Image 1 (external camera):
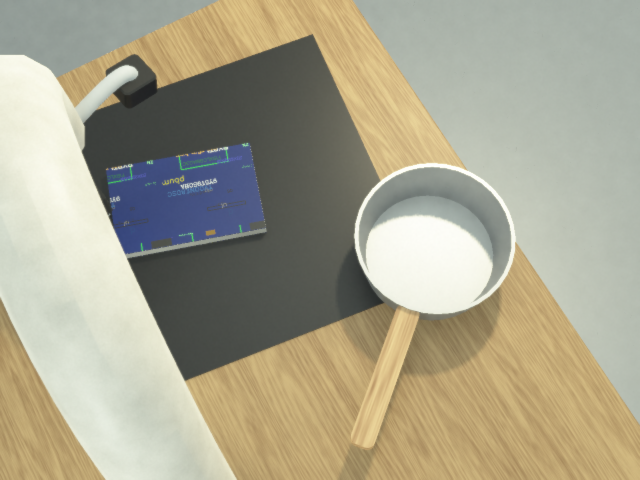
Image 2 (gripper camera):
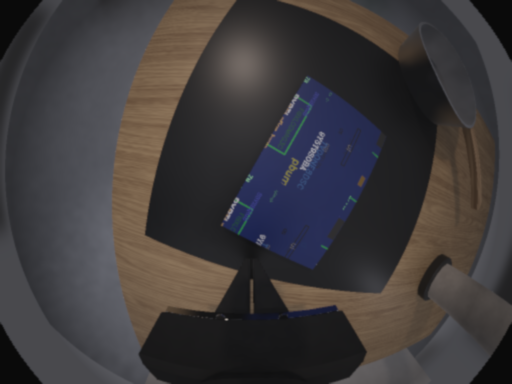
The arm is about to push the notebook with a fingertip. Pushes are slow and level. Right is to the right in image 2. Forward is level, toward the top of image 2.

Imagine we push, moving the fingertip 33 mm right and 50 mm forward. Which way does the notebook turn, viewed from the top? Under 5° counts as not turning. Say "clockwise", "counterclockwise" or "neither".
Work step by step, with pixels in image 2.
The push goes from [251, 263] to [289, 211].
In image 2, it goes mostly up.
The center of mass is at [313, 175].
The push's line passes through the center of mass.
Pushing up, through the center of mass, slides it with almost no turn.
Answer: neither

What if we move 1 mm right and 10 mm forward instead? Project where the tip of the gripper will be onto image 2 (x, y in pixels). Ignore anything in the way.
[252, 254]

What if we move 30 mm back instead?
[251, 287]

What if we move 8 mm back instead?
[251, 270]

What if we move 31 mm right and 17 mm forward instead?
[286, 245]
